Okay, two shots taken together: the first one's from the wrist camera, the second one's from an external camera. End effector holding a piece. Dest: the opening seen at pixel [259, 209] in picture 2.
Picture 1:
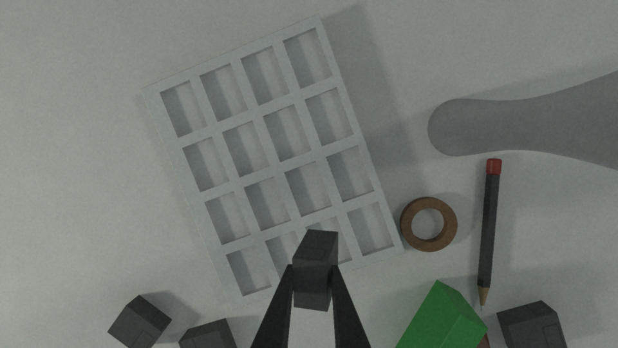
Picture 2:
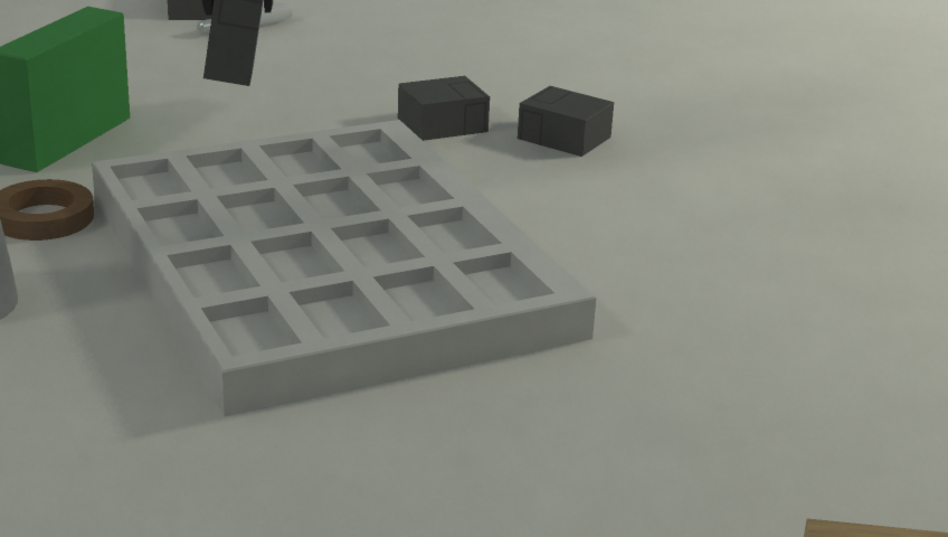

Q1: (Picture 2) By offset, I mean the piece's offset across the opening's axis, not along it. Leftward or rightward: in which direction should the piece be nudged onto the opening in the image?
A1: Rightward
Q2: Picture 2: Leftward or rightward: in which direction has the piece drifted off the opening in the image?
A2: Leftward
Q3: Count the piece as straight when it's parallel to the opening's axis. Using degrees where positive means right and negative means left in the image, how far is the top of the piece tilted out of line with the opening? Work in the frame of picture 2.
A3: 10°
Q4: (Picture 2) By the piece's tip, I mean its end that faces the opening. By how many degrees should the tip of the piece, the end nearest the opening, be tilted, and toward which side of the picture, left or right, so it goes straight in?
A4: 10° to the right
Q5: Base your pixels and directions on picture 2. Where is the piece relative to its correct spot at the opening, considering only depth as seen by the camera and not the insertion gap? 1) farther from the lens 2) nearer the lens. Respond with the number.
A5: 1
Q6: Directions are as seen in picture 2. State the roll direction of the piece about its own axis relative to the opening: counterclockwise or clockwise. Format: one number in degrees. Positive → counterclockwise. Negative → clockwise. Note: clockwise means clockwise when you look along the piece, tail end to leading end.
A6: -21
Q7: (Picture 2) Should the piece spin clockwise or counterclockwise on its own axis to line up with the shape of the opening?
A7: Counterclockwise
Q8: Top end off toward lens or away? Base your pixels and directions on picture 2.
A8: away
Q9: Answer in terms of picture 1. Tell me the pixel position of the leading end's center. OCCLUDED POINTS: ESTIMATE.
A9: [323, 252]
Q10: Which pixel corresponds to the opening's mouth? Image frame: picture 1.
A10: [308, 189]
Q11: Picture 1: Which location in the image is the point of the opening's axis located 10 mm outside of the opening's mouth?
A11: [306, 191]
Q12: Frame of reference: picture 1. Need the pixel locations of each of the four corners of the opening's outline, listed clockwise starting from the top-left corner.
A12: [283, 172], [315, 160], [332, 206], [301, 217]
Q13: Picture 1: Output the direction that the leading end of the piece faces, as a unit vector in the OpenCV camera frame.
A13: [0.23, -0.27, 0.93]
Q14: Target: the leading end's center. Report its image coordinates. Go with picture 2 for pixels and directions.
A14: [228, 75]
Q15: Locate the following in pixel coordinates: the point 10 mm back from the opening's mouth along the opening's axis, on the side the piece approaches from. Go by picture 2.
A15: [259, 183]
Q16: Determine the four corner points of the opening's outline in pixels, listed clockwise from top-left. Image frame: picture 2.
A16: [216, 196], [274, 187], [304, 223], [243, 232]
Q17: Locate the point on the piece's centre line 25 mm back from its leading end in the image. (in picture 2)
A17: [238, 4]
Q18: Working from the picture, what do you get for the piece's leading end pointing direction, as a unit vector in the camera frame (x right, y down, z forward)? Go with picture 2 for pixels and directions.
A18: [-0.19, 0.94, 0.29]
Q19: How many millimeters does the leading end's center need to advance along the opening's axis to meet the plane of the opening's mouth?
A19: 38.9 mm
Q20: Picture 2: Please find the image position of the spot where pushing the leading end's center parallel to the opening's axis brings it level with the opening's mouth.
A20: [231, 176]
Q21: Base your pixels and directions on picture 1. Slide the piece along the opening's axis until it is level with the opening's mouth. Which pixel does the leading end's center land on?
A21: [325, 231]
